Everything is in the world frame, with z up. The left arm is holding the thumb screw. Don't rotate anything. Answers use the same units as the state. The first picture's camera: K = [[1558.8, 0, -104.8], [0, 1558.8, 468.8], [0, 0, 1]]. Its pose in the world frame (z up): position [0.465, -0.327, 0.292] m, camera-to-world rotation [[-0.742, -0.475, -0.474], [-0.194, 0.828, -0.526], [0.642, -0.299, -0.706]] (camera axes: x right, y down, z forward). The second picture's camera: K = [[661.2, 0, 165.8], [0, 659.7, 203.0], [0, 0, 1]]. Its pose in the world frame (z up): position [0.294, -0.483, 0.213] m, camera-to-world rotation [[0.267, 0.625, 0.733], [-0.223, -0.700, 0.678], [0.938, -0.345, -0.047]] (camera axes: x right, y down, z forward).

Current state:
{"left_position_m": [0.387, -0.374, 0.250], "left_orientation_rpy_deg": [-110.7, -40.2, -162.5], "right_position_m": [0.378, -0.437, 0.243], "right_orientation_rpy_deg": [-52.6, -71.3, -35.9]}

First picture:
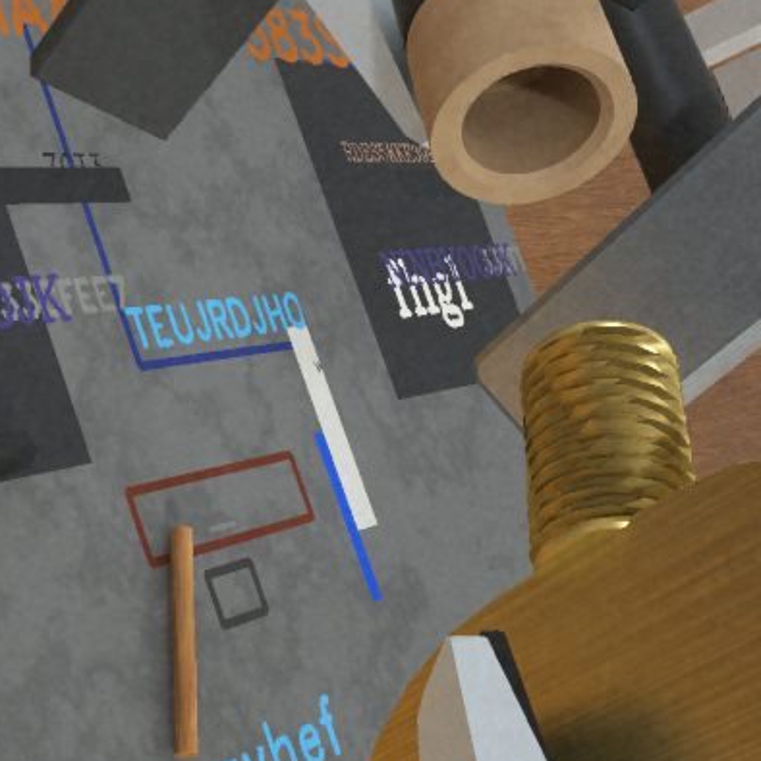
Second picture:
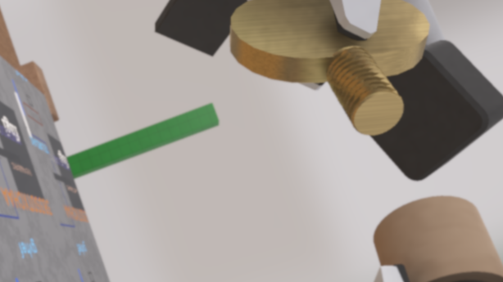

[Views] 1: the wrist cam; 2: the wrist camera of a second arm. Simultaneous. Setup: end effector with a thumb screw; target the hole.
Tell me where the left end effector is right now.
[0.387, -0.374, 0.250]
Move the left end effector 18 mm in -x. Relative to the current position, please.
[-0.018, 0.000, 0.000]
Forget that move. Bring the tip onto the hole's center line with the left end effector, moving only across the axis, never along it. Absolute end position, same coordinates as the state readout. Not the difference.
[0.385, -0.374, 0.250]
